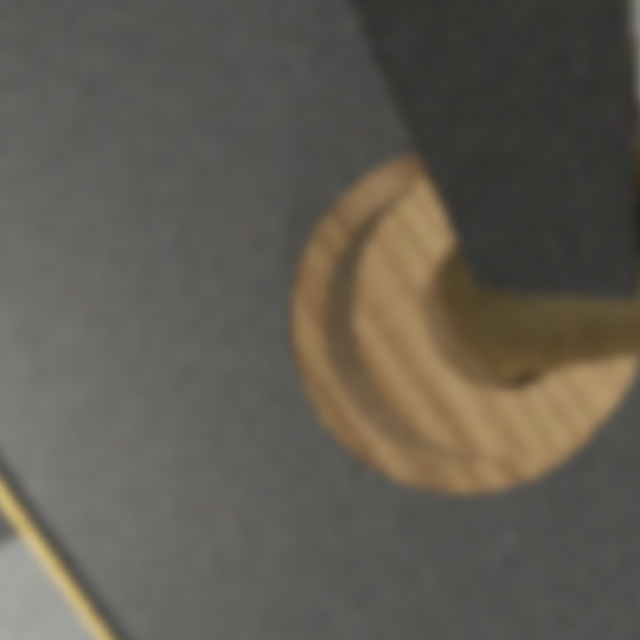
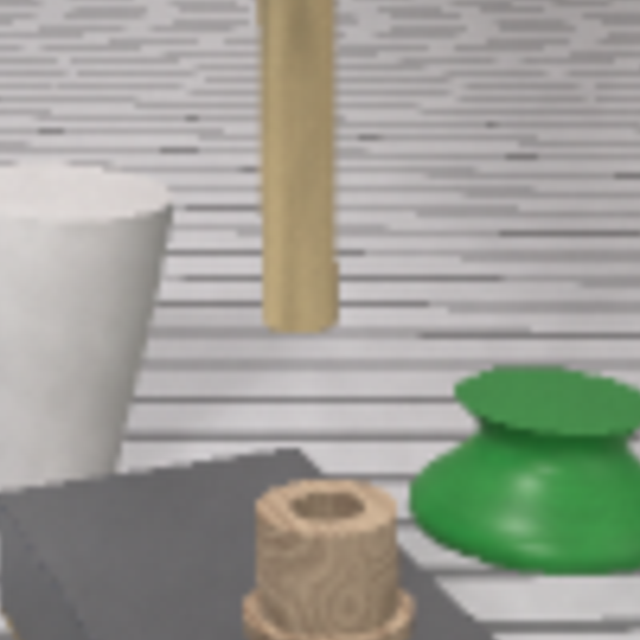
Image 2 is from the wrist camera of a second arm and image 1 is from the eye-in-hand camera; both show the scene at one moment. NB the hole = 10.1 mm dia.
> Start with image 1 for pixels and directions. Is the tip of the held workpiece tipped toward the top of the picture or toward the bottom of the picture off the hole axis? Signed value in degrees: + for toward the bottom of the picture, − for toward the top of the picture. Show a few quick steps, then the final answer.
Tip at (523, 289)
10 mm back along its center line: (556, 279)
If it were straight, that would be at (556, 279)
The difference has a component of 0.0 px toward the bottom of the picture
At about 18.41 px/mm, that's 0.0 / 18.41 = 0.0 mm
Its rear end leans asin(0.0 / 10) = 0° that way
Answer: 0
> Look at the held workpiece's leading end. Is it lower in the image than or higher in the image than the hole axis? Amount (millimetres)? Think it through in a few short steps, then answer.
Tip at (523, 289), hole at (501, 310)
Gap along the axis ≈ 25.6 mm
Pushed straight in, it lands at (449, 311)
Its miss has a component of 1.4 px toward the bottom of the picture
Scale that way ≈ 15.89 px/mm
Offset = 1.4 / 15.89 = 0.1 mm
Answer: 0.1 mm lower
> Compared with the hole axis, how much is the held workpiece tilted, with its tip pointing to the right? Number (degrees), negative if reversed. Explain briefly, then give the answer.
Tip at (523, 289)
10 mm back along its center line: (556, 279)
If it were straight, that would be at (556, 279)
The difference has a component of 0.0 px to the right
At about 17.96 px/mm, that's 0.0 / 17.96 = 0.0 mm
Its rear end leans asin(0.0 / 10) = 0° that way
Answer: 0
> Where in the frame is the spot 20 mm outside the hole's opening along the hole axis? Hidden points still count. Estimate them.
(562, 293)
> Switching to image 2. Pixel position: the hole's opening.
(327, 506)
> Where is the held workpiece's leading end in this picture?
(300, 320)
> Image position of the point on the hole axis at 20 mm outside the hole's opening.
(325, 363)
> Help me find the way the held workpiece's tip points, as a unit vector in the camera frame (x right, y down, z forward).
[0.01, 0.97, 0.24]
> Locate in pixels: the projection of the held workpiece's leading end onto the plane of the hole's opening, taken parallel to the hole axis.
(302, 504)
